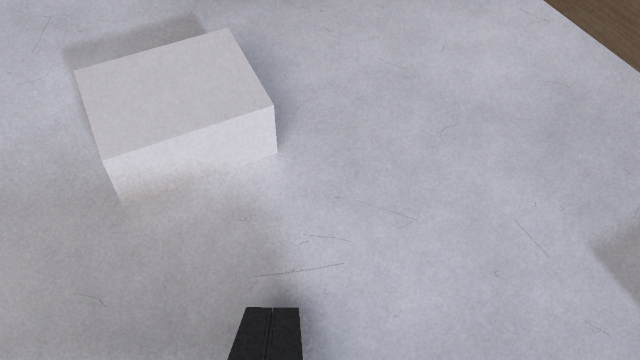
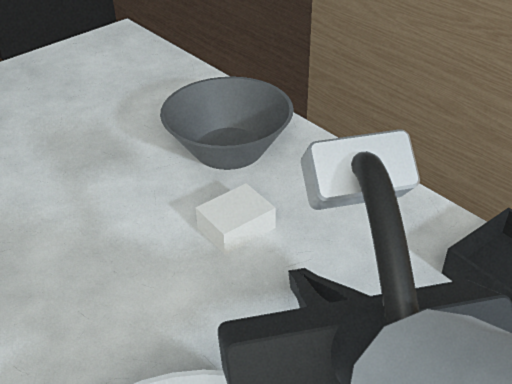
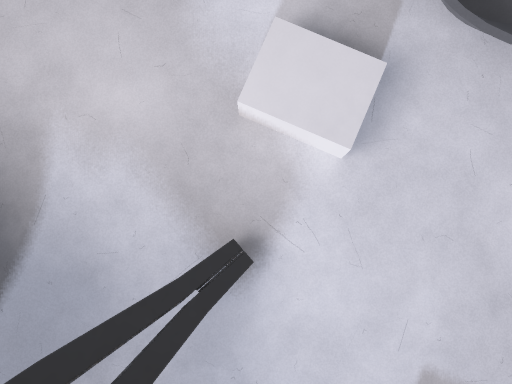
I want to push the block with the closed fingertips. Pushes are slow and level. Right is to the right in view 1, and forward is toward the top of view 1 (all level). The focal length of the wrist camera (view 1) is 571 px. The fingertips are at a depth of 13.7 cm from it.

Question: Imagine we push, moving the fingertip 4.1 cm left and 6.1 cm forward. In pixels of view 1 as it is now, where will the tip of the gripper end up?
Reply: (148, 139)

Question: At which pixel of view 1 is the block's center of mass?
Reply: (178, 112)

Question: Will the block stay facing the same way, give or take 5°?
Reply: No
